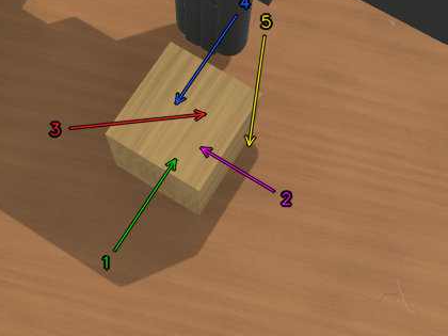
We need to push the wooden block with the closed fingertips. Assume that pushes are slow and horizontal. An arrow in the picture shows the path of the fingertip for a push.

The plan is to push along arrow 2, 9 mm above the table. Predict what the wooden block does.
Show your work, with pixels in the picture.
The push goes from [273, 191] to [201, 148].
In the picture, it goes mostly left.
The center of mass is at [185, 131]. Projected to the push's height, it's at [185, 138].
The push's line passes through the center of mass.
Pushing left, through the center of mass, slides it with almost no turn.
Answer: It slides along with almost no turn.
